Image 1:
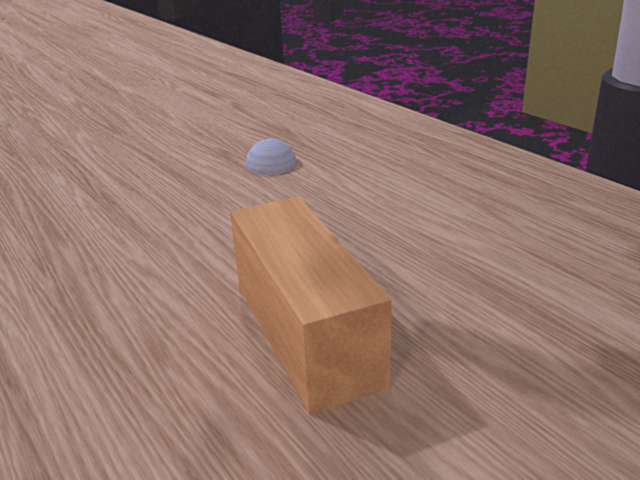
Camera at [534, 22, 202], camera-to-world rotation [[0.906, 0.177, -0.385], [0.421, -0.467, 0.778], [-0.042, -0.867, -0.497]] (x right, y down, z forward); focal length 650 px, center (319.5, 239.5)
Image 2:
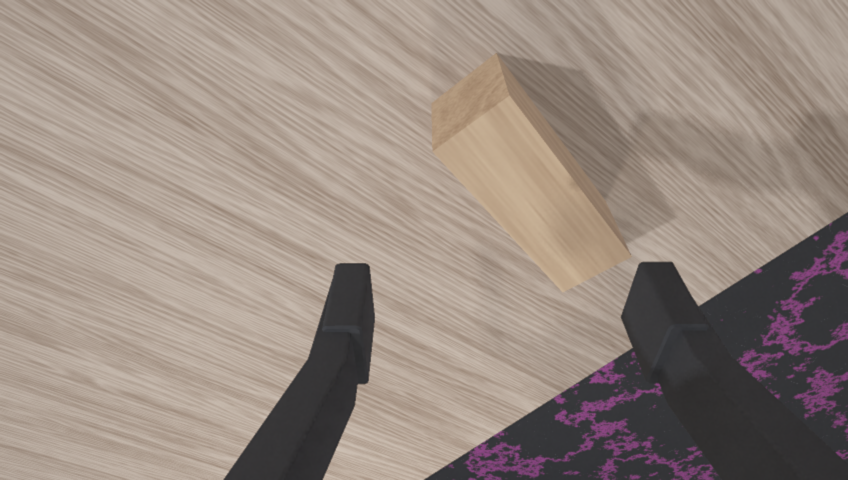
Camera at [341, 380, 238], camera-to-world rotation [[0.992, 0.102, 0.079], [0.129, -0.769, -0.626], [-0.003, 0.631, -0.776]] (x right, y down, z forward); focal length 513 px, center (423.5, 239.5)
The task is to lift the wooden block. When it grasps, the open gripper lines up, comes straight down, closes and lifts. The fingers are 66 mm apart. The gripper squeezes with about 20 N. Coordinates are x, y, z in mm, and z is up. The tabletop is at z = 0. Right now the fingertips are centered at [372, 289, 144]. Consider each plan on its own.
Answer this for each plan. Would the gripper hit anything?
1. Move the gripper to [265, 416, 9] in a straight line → Yes.
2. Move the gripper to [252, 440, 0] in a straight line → Yes.
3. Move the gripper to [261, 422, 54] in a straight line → No.
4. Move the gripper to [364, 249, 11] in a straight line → Yes.
